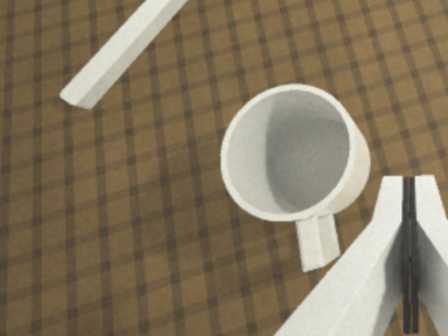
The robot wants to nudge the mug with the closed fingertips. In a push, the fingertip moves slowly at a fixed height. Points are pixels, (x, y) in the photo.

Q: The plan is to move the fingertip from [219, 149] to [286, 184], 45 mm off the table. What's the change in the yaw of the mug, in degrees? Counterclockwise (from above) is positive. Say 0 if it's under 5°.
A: 41
